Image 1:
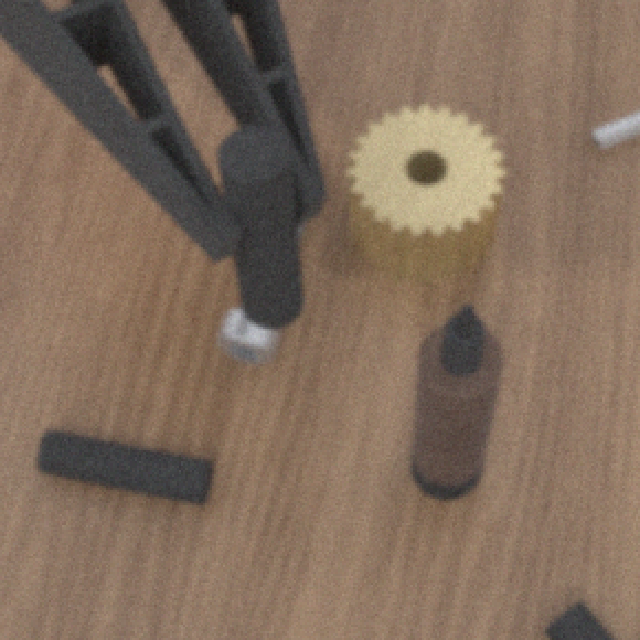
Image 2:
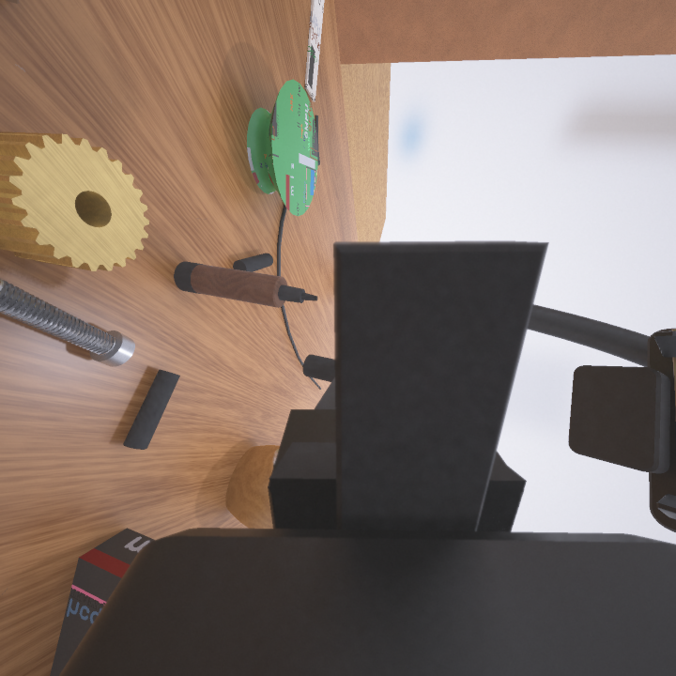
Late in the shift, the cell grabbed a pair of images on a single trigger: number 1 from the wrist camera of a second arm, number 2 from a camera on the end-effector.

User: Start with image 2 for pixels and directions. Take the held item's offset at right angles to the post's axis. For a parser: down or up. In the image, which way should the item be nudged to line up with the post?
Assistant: up

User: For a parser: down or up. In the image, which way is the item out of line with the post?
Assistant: down

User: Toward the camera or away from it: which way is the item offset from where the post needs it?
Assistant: Toward

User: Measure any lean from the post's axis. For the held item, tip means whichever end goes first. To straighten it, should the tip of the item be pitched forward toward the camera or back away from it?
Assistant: The tip should be pitched forward toward the camera.

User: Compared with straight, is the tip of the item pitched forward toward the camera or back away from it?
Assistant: The tip is pitched back away from the camera.

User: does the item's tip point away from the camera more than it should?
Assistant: yes
